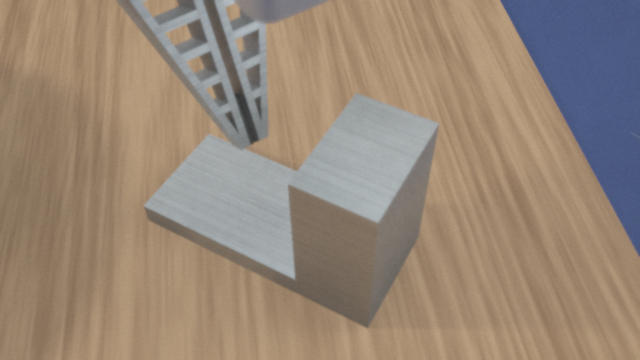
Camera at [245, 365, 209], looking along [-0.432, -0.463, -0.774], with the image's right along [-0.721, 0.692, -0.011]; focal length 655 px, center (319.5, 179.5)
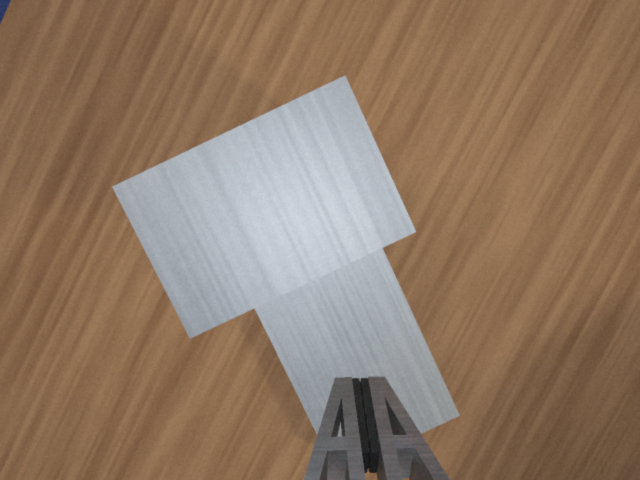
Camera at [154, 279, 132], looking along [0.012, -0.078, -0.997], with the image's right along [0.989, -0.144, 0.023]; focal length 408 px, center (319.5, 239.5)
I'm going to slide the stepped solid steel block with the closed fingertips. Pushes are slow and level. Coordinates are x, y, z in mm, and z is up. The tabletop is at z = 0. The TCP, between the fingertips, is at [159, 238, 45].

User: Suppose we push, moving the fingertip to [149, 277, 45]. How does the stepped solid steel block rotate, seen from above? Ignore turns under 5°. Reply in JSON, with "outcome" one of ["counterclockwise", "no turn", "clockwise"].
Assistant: {"outcome": "no turn"}

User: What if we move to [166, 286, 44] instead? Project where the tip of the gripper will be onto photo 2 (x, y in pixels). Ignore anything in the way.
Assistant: [362, 165]

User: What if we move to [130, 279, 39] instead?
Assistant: [207, 222]
